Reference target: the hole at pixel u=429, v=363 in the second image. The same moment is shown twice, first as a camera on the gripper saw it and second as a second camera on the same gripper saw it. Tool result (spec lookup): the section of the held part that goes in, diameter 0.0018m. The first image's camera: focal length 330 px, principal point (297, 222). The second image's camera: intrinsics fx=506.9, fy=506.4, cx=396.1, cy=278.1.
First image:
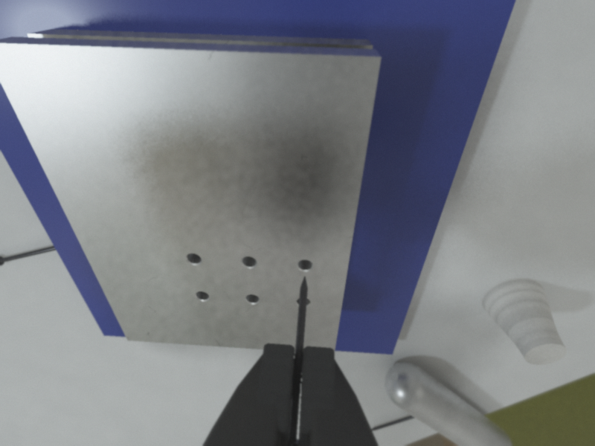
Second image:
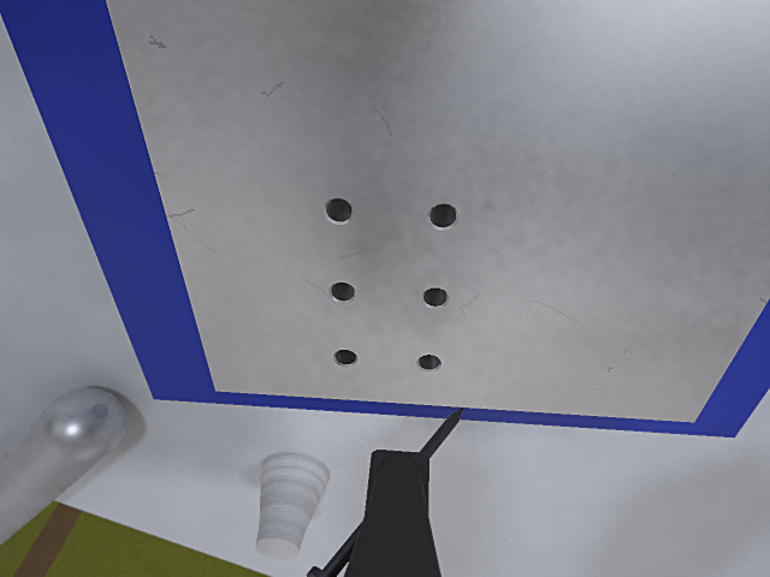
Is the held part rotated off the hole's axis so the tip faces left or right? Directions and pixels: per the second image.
right

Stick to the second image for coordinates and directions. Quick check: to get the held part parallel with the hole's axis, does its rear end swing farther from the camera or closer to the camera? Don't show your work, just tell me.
farther

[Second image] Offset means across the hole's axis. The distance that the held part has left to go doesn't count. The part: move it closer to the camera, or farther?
Closer

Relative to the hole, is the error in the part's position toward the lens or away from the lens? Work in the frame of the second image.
Away from the lens
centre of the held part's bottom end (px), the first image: (304, 276)
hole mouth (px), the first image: (305, 265)
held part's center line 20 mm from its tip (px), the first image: (297, 369)
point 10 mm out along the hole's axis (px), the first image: (303, 295)
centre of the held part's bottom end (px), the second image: (462, 407)
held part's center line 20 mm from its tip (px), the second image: (389, 499)
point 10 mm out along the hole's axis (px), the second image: (428, 409)
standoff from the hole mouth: 9.2 mm
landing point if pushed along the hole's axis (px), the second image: (460, 366)
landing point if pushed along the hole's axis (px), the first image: (306, 249)
